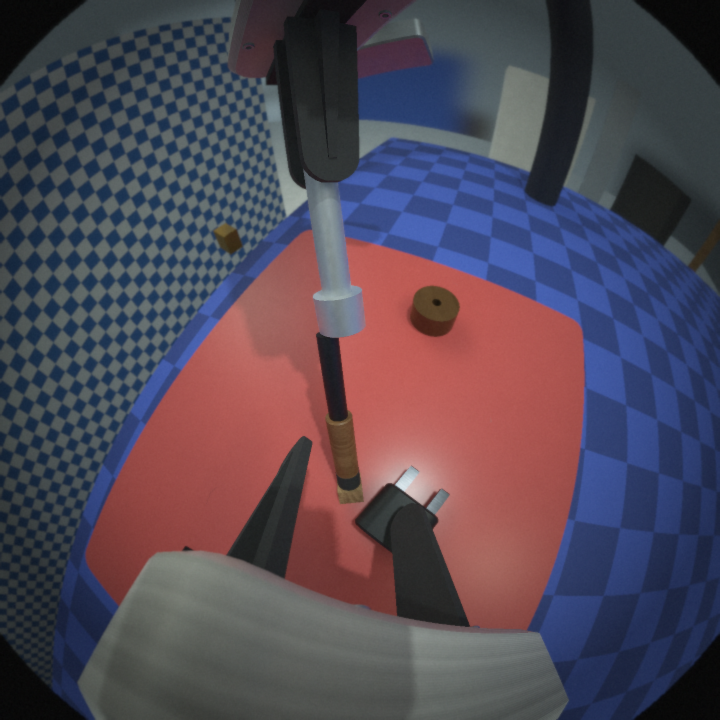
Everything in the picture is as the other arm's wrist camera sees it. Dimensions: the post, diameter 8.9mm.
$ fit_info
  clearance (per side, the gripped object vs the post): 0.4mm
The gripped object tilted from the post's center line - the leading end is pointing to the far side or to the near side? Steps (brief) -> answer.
If it were straight, the gripped object would be seen about 70° from end-on
It's seen about 67° from end-on
Its back end leans 70 - 67 = 3° to the near side, so its leading end points to the far side
So: Far side

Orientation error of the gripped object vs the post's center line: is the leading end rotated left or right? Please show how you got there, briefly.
Leading end at (342, 327)
50 mm back along its center line: (324, 200)
If it were straight, that would be at (330, 200)
The difference has a component of 6.1 px left
At about 2.82 px/mm, that's 6.1 / 2.82 = 2.2 mm
Its back end leans asin(2.2 / 50) = 3° that way, so its leading end points right
So: Right

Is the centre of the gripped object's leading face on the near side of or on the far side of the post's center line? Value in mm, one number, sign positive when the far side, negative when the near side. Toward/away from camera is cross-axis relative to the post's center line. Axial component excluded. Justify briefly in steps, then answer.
Leading end at (342, 327), post at (327, 333)
Gap along the axis ≈ 0.8 mm
Pushed straight on, it lands at (342, 329)
Its miss has a component of 2.1 px to the far side
Scale that way ≈ 0.88 px/mm
Offset = 2.1 / 0.88 = 2.4 mm
So: 2.4

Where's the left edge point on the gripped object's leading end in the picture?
(319, 331)

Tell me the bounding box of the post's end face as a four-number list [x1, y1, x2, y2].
[315, 329, 338, 337]

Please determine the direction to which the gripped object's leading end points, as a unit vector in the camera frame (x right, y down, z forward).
[0.11, 0.86, 0.50]

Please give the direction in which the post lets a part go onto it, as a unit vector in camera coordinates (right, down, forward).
[0.08, 0.89, 0.45]
